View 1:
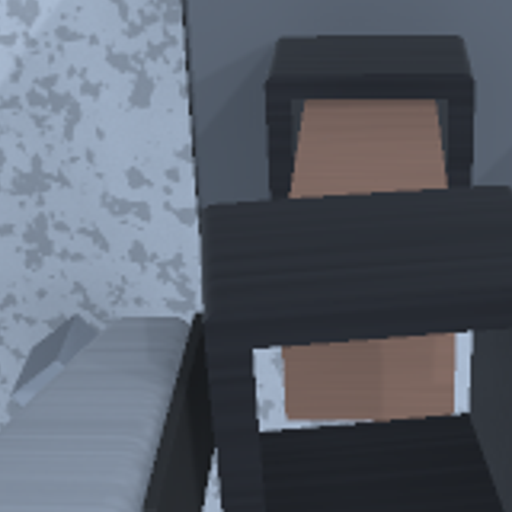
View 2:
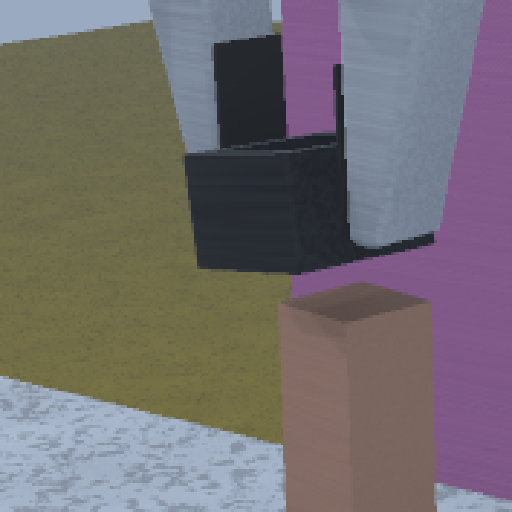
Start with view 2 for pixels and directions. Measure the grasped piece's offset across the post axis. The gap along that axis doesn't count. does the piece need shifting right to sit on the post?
yes
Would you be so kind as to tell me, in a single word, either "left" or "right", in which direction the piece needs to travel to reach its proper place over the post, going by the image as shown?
right
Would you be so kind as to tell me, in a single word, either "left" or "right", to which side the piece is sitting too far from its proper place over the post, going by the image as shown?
left
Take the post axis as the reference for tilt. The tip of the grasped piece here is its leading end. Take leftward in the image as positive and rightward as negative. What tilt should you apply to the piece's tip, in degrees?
5°
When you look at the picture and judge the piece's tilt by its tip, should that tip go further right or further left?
The tip should go further left.
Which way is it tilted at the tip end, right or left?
right
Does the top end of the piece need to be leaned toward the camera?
Yes
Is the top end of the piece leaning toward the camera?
No
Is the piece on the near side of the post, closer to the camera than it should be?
Yes
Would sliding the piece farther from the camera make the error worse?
No
